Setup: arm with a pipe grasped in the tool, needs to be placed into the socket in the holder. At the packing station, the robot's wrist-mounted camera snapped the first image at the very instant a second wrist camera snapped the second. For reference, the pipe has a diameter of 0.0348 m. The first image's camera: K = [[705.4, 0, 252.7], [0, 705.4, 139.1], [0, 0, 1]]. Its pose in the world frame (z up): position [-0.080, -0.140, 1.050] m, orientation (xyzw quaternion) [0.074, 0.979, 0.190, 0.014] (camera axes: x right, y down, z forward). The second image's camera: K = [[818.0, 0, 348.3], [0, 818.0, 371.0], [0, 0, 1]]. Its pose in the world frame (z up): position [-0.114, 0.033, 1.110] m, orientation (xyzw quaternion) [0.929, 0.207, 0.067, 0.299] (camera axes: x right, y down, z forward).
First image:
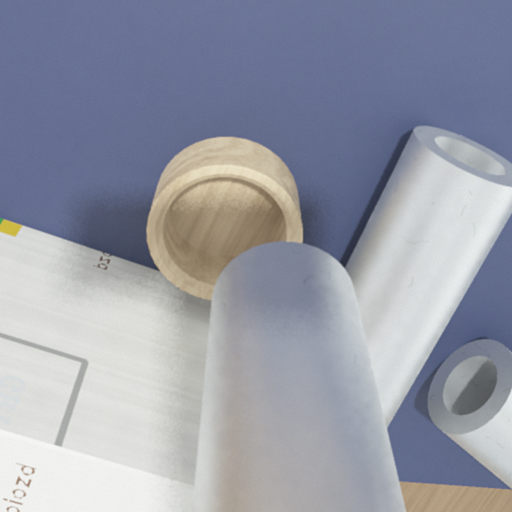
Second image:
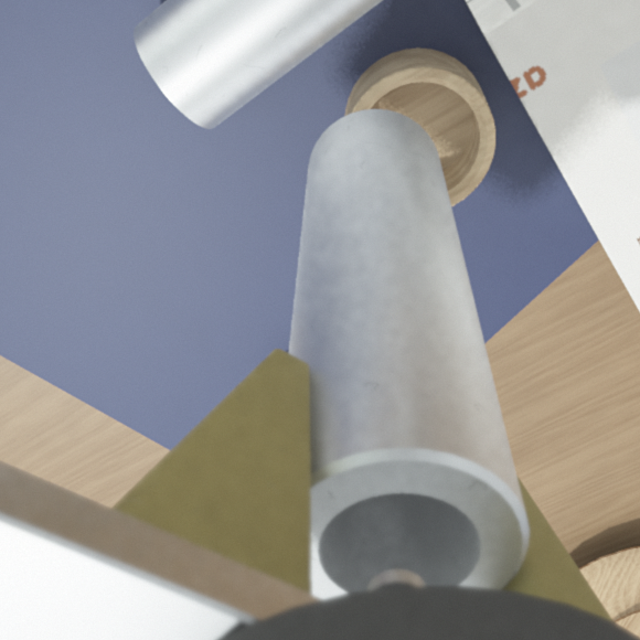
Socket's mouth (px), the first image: (224, 236)
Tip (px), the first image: (283, 303)
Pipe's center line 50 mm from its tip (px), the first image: (294, 471)
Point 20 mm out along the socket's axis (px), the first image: (221, 274)
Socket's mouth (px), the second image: (419, 145)
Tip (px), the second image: (374, 175)
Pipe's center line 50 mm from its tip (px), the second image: (380, 267)
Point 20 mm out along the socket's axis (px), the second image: (424, 171)
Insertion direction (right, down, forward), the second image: [0.00, -0.58, 0.81]
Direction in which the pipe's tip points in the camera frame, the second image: [0.00, -0.58, 0.81]
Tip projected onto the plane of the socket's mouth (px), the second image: (371, 126)
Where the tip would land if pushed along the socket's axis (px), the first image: (278, 227)
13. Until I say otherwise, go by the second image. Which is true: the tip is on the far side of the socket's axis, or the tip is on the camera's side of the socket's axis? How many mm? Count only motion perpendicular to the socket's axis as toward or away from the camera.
Camera's side, 8.4 mm
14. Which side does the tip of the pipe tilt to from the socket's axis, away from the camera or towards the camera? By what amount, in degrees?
0 degrees
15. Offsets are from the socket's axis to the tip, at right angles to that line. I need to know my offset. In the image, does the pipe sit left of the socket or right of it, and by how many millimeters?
Left of it, 13.7 mm
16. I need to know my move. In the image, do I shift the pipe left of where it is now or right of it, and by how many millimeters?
Right of it, 13.7 mm
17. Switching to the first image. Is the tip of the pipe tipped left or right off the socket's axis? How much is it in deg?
0 degrees
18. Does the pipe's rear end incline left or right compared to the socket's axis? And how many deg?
0 degrees
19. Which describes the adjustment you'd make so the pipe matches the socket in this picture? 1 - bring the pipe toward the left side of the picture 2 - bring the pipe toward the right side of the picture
1
